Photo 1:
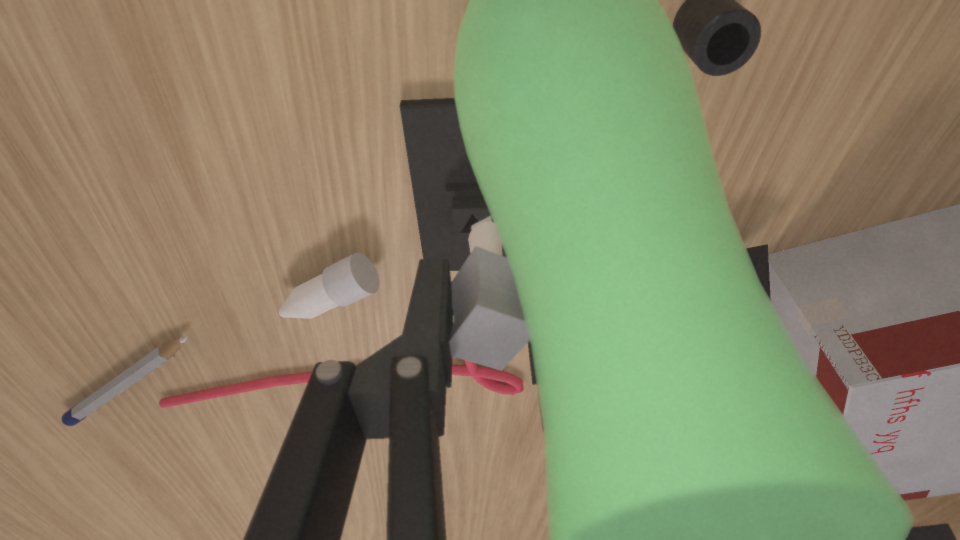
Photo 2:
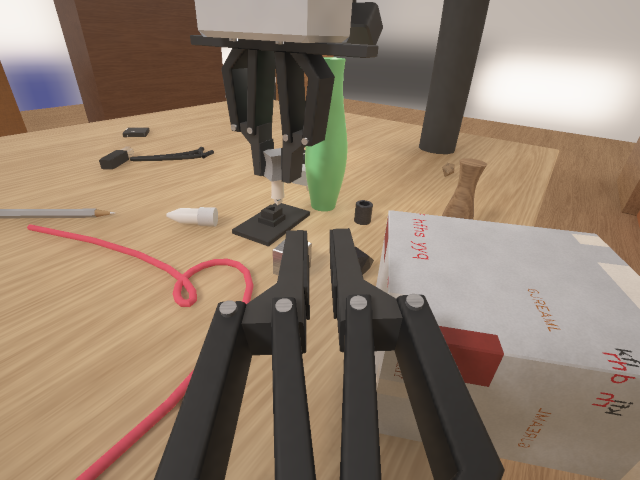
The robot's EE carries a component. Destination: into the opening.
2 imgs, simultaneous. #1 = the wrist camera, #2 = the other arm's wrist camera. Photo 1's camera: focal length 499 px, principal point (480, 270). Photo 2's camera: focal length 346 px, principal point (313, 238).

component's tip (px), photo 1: (485, 224)
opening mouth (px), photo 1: (473, 227)
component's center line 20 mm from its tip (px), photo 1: (487, 273)
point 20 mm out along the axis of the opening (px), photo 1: (473, 273)
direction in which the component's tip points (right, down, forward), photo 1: [-0.02, -0.68, 0.73]
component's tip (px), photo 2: (278, 203)
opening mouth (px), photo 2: (271, 208)
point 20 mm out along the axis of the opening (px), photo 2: (271, 185)
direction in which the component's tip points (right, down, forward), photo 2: [-0.04, 0.85, 0.52]
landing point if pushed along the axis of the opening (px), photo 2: (278, 207)
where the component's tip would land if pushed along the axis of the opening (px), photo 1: (484, 215)

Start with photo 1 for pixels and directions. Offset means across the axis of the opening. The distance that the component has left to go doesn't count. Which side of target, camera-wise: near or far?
Near.

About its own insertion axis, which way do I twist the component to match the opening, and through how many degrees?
Counterclockwise, through 30 degrees.
